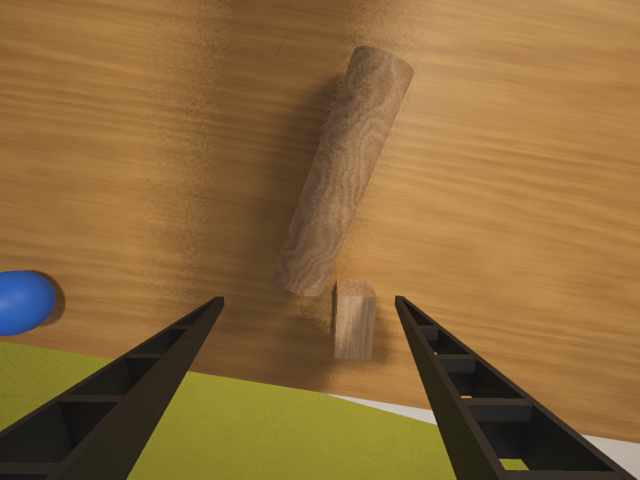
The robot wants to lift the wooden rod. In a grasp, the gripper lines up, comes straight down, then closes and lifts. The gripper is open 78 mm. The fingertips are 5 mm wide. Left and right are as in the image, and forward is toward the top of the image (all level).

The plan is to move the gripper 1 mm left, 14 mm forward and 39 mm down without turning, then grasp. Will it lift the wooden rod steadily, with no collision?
No.

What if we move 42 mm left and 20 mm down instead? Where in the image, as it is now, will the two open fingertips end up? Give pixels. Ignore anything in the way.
[157, 281] and [305, 281]

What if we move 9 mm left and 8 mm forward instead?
[203, 284] and [376, 284]

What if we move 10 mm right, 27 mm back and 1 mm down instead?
[251, 350] and [412, 351]

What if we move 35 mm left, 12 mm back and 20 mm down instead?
[172, 303] and [318, 303]
